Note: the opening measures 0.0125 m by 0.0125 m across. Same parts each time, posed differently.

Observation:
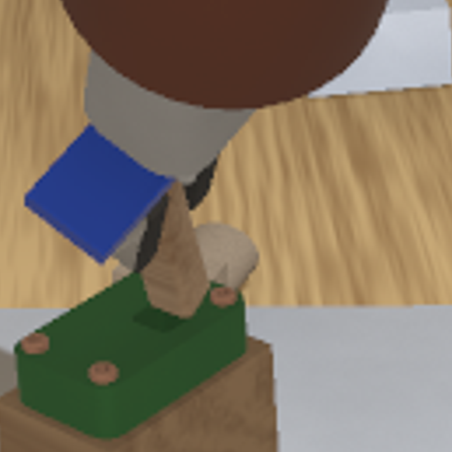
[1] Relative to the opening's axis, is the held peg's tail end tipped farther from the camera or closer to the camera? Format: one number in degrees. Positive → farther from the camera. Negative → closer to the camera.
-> -26
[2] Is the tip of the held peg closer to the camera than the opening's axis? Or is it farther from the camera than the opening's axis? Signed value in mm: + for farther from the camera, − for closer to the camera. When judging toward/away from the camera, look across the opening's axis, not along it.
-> -5
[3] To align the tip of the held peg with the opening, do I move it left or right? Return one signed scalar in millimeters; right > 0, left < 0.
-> -5
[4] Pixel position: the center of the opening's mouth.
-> x=162, y=316
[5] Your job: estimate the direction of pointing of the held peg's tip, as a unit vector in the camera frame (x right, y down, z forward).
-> [0.22, 0.71, 0.67]

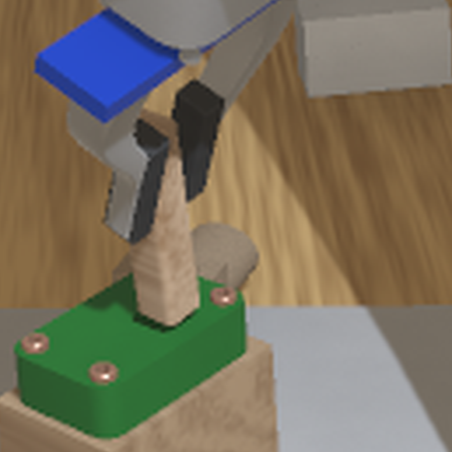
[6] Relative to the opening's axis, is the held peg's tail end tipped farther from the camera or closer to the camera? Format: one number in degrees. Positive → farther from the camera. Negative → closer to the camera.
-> -8
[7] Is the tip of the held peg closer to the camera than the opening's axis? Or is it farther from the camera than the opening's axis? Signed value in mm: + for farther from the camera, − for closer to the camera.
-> -2
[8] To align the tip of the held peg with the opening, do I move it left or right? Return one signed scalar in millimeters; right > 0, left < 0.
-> -2
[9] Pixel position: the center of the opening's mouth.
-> x=162, y=316
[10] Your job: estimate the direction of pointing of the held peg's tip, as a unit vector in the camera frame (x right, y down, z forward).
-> [0.14, 0.90, 0.41]

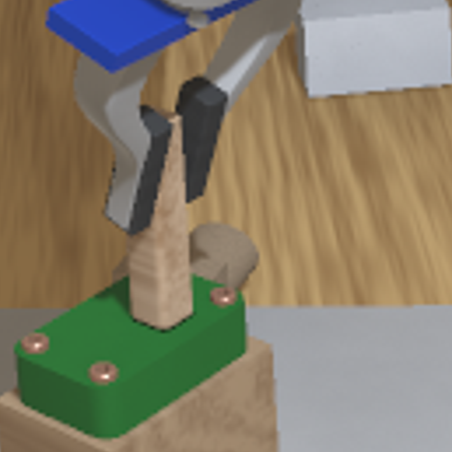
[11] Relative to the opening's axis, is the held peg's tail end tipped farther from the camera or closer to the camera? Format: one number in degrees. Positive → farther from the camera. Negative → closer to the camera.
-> 0
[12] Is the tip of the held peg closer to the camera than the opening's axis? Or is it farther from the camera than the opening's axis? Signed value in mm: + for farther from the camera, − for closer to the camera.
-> 0
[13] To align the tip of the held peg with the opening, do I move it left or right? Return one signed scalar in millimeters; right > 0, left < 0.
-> 0
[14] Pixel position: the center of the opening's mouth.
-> x=162, y=316
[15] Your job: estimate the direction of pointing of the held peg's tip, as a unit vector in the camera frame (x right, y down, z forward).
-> [0.08, 0.95, 0.29]

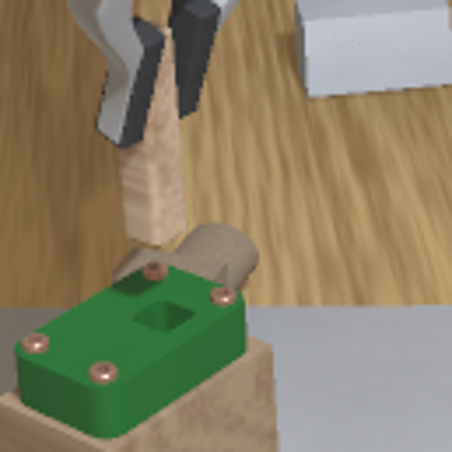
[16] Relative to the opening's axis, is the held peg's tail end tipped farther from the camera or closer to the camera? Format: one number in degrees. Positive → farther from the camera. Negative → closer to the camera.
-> 0
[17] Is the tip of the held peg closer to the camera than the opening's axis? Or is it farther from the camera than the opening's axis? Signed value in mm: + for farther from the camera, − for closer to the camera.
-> 0
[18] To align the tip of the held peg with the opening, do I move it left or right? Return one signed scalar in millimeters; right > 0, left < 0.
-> 0
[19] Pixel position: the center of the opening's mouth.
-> x=162, y=316
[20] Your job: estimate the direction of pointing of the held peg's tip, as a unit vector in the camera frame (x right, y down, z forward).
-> [0.09, 0.95, 0.29]

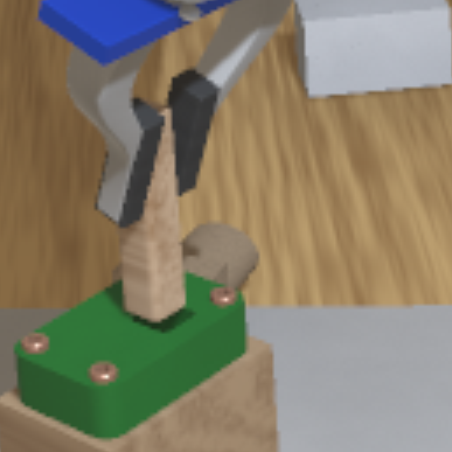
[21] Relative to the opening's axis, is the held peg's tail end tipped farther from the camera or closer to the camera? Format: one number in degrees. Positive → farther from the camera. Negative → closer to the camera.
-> 0
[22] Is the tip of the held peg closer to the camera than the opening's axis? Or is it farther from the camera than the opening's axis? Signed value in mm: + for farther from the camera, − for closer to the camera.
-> 2
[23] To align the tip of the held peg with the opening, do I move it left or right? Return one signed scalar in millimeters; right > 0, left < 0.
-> 2
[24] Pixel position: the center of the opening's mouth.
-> x=162, y=316
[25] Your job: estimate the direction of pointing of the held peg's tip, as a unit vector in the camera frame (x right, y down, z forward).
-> [0.09, 0.95, 0.29]

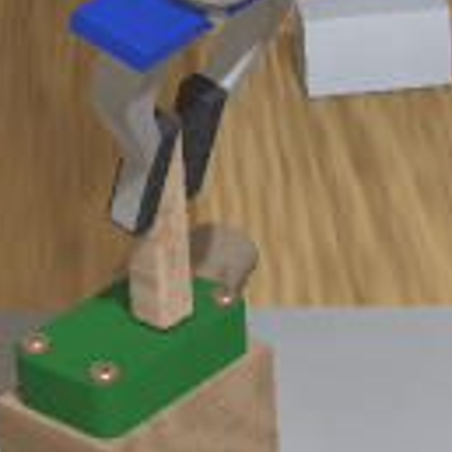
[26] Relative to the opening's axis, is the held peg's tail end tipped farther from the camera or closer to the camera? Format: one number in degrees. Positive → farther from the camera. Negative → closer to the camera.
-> 1
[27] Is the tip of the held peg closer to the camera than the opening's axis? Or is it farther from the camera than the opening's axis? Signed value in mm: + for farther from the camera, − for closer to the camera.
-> 0
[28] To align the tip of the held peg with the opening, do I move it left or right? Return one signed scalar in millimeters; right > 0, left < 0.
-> 0
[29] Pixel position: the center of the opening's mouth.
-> x=162, y=316
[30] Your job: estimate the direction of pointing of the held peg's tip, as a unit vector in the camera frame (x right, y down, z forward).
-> [0.09, 0.96, 0.28]

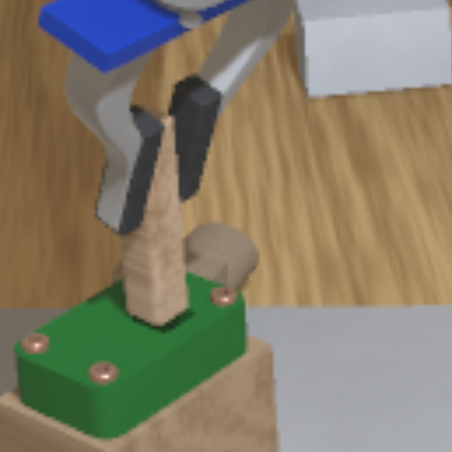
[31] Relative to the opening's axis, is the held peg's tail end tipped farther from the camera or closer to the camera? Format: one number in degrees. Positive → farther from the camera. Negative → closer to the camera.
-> -5
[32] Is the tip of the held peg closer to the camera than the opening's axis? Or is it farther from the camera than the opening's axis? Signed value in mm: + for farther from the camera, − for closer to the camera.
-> 1
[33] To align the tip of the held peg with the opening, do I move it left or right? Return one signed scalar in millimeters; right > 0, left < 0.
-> 1
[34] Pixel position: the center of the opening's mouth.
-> x=162, y=316
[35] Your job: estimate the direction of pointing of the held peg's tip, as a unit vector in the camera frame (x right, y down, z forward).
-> [0.10, 0.93, 0.36]

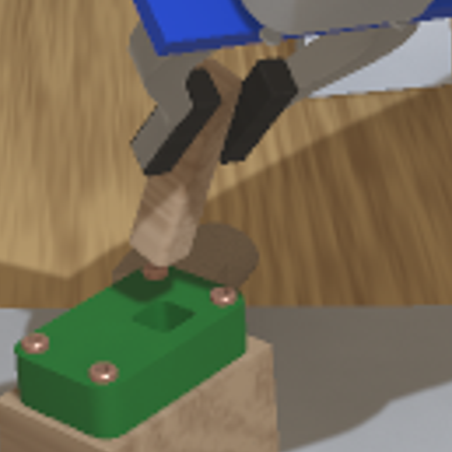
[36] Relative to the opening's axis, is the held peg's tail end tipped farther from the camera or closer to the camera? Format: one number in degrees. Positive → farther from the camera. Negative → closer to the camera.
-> -13
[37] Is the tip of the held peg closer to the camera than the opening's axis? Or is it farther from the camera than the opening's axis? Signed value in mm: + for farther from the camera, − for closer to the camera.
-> 1
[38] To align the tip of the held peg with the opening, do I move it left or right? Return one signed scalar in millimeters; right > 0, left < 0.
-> 0
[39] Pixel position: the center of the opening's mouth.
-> x=162, y=316
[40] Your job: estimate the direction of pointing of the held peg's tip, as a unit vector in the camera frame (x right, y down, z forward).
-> [-0.20, 0.85, 0.48]
